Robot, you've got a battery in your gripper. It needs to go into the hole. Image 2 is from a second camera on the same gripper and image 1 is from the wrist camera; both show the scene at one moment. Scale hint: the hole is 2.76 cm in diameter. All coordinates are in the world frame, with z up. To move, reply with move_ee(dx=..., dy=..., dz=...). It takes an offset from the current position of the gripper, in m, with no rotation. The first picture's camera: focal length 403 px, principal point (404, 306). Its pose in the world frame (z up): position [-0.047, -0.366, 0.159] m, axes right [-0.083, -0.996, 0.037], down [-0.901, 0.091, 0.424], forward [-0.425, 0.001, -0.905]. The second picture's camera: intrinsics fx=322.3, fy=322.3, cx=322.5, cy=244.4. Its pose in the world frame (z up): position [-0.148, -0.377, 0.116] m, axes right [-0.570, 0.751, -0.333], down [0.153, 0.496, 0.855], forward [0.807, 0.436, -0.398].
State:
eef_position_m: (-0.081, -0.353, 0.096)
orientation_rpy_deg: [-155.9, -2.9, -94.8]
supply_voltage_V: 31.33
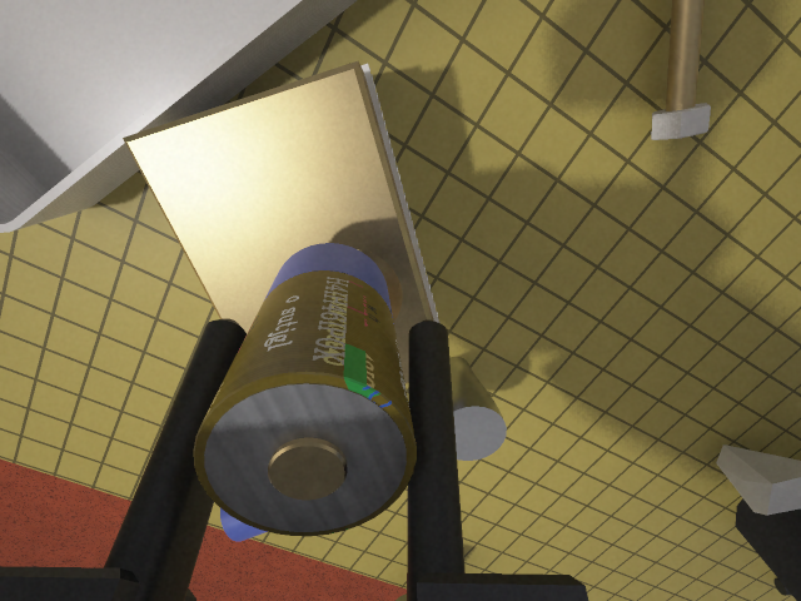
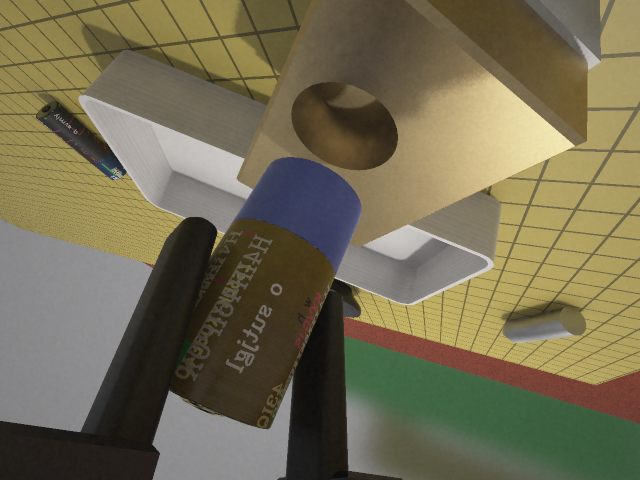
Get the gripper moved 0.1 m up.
move_ee(dx=0.000, dy=0.000, dz=0.100)
